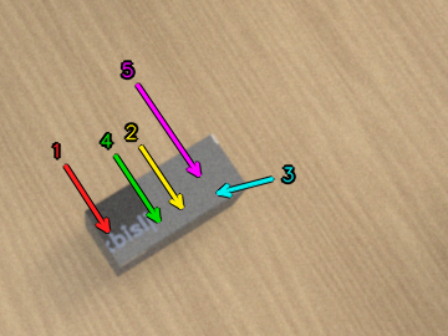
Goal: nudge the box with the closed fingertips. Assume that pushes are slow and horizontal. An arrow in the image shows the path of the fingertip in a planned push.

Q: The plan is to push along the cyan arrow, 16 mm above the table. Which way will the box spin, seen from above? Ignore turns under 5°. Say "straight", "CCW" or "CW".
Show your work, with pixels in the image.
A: The push goes from (271, 179) to (219, 192).
In the image, it goes mostly left.
The center of mass is at (162, 208).
The push's line passes through the center of mass.
Pushing left, through the center of mass, slides it with almost no turn.
Answer: straight
